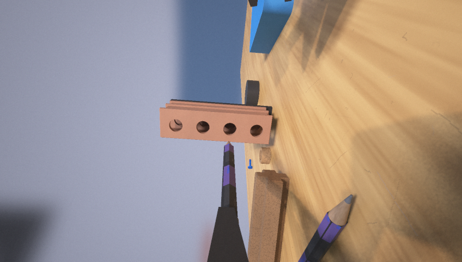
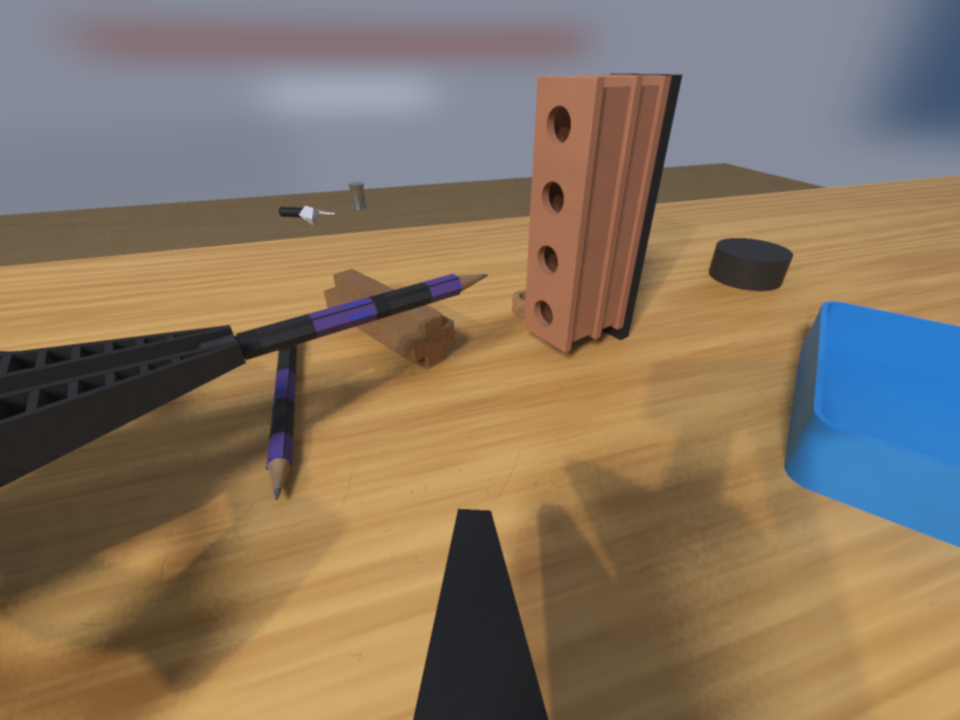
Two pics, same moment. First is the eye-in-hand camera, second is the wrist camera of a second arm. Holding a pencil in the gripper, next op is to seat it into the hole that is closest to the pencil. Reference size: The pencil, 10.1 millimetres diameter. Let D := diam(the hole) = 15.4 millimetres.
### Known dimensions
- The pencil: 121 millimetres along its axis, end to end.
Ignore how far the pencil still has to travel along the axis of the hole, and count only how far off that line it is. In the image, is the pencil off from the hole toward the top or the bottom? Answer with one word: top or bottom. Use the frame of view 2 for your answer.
top
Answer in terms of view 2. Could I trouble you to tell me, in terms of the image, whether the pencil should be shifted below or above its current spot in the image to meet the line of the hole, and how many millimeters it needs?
Below, 1.3 mm
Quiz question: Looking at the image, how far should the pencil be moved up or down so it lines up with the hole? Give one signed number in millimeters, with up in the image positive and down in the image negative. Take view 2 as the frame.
-1.3 mm
